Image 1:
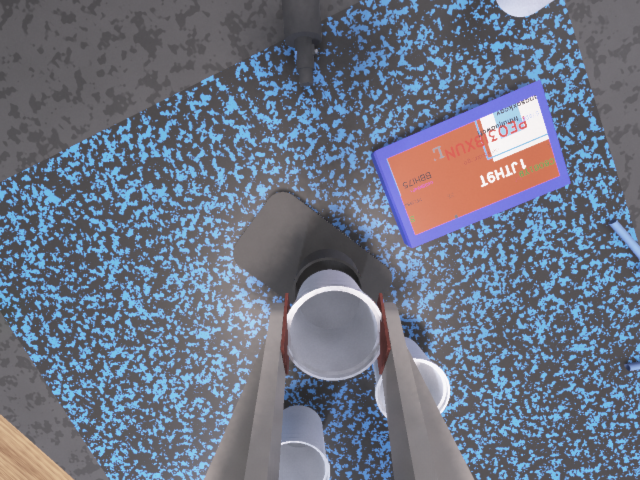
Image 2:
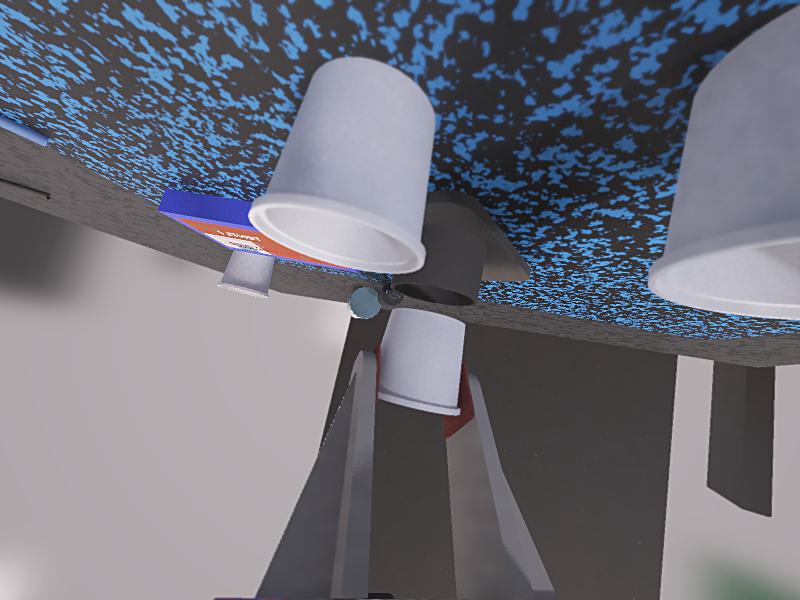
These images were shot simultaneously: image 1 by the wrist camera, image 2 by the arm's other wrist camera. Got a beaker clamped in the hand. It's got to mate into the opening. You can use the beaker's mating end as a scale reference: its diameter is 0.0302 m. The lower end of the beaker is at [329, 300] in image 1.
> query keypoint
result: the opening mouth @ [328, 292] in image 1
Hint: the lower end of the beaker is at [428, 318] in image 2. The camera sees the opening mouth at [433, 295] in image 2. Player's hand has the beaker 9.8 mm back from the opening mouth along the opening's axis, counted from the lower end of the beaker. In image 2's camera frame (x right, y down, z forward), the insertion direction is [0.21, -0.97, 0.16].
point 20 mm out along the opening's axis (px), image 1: [329, 307]
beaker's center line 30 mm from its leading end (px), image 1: [333, 330]
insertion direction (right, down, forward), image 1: [0.00, -0.16, 0.99]
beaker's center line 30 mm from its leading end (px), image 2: [412, 392]
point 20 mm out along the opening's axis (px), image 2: [423, 343]
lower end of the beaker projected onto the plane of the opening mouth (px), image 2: [432, 295]
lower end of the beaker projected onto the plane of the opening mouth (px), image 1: [328, 293]
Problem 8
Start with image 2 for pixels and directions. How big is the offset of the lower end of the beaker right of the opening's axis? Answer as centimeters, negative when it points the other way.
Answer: 0.0
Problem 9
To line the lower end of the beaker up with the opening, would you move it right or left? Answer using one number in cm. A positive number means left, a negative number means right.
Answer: 0.0
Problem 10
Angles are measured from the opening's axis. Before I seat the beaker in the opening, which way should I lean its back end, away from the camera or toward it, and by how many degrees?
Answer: Away from the camera, by 3 degrees.
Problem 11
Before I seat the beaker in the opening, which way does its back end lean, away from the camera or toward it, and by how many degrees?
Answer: Toward the camera, by 3 degrees.
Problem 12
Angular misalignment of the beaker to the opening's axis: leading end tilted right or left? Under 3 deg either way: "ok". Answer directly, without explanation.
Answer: ok
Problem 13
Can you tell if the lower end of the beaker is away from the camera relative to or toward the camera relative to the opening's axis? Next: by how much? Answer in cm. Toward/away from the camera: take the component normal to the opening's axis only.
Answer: 0.0 cm
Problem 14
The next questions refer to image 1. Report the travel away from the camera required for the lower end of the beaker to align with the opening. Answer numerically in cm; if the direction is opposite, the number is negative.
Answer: 0.0
